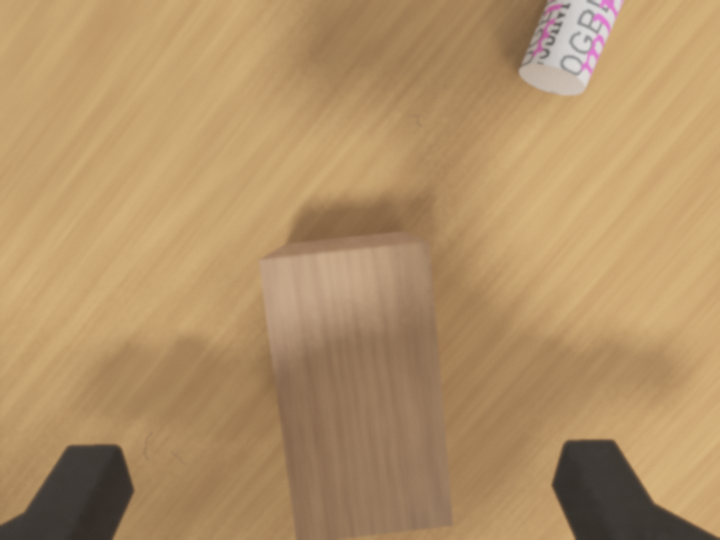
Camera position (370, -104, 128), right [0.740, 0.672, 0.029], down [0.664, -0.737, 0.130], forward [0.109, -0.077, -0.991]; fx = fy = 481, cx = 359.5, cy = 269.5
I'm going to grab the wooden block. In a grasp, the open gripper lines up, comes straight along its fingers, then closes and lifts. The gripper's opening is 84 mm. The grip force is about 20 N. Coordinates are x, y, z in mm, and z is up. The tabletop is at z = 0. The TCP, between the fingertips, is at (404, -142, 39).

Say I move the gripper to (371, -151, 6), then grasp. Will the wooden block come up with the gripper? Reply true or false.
false

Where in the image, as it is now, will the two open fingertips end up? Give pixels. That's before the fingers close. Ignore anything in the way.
(60, 346) and (388, 345)

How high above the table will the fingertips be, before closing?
6 mm

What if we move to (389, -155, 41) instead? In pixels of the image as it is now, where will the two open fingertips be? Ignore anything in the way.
(16, 480) and (459, 474)
